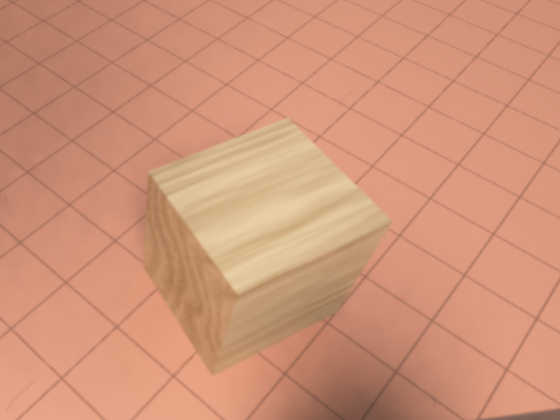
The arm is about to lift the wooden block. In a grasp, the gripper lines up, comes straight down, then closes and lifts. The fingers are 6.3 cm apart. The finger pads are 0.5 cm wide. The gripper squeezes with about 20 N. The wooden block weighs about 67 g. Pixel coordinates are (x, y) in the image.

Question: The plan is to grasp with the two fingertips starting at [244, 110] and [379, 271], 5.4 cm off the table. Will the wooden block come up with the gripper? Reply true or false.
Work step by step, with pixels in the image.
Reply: Way in: clear.
Between the pads: nothing. They close 0.3 cm short of it.
Answer: false
